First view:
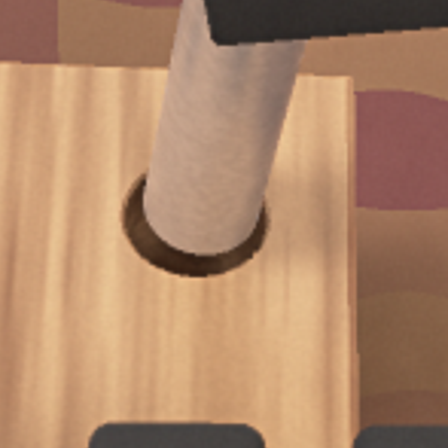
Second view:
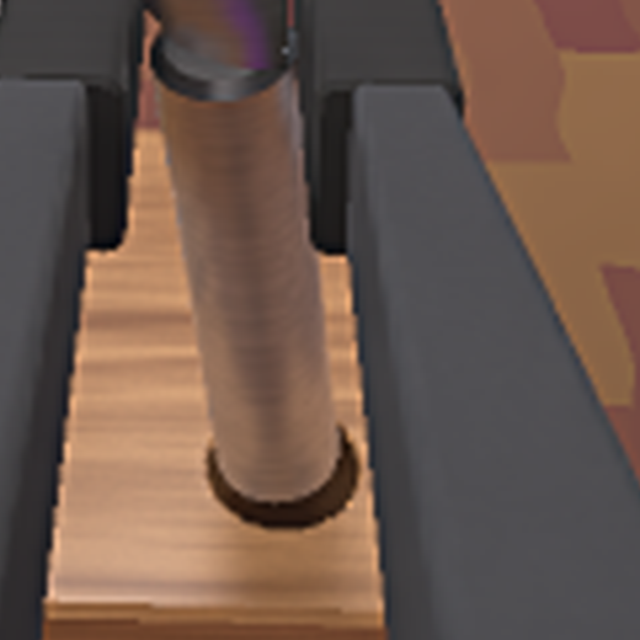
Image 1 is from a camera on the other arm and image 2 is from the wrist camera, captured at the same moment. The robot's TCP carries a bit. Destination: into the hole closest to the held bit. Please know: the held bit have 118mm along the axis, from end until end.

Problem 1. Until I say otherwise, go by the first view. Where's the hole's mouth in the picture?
(195, 216)
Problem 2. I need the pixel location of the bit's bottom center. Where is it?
(199, 210)
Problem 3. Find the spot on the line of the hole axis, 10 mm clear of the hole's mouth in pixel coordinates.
(198, 156)
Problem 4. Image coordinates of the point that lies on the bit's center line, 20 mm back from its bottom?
(226, 99)
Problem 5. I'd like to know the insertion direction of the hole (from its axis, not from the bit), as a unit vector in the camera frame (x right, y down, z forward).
[-0.04, 0.58, 0.81]
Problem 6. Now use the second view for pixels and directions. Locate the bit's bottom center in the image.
(278, 454)
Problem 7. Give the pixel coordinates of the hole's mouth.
(283, 464)
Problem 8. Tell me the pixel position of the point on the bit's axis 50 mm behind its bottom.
(225, 67)
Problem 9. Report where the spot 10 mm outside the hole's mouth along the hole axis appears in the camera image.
(283, 389)
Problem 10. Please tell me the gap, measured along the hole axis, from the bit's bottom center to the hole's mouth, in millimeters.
2 mm
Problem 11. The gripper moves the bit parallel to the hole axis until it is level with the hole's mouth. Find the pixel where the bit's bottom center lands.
(278, 467)
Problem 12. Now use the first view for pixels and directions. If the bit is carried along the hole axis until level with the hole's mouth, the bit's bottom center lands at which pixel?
(199, 220)
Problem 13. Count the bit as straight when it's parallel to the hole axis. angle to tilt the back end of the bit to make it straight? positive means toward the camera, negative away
-4.7°
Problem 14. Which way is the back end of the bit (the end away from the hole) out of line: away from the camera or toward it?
Toward it
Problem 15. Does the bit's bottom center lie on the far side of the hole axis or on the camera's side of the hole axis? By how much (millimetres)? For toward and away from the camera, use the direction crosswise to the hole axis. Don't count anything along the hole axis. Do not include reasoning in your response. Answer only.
0 mm
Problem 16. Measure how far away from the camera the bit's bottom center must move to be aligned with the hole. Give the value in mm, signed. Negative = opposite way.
0
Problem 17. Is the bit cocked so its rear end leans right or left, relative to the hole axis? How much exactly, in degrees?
right, 5.5°
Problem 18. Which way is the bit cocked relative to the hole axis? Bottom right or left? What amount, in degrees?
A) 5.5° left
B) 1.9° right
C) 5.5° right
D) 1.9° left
A
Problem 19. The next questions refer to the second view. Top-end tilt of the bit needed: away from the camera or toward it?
The top end needs tilting 5.4° away from the camera.
